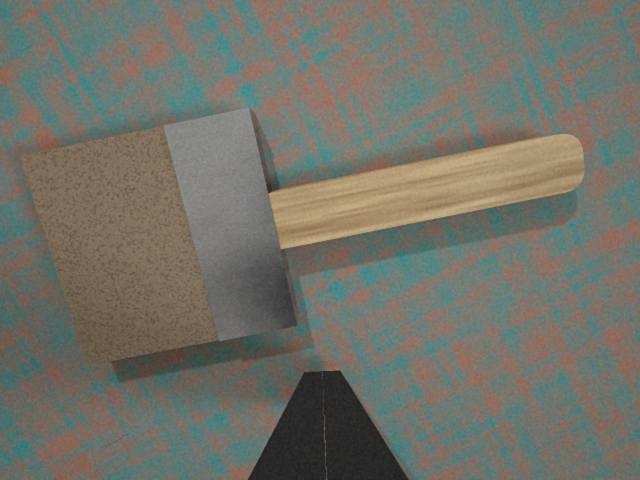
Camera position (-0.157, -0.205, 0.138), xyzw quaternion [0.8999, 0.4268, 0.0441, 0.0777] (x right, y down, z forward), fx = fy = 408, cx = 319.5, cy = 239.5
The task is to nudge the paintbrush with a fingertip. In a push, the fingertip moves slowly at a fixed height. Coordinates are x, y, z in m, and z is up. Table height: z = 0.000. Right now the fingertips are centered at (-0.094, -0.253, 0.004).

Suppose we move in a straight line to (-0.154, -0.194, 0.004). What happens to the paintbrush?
It slides, and turns counterclockwise by about 25° (seen from above).

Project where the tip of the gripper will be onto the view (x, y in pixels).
(348, 150)

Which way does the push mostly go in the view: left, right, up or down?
up

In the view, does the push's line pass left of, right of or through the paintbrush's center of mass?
Right of it

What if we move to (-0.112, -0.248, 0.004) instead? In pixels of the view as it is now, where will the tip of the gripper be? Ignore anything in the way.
(302, 345)

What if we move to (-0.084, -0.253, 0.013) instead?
(342, 425)
